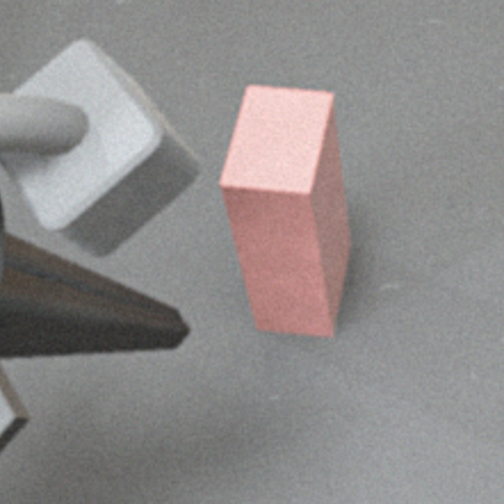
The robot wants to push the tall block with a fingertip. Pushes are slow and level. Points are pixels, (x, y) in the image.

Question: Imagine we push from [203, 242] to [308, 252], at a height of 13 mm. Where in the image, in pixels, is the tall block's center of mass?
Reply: [292, 218]

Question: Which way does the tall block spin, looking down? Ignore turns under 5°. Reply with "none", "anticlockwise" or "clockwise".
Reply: clockwise
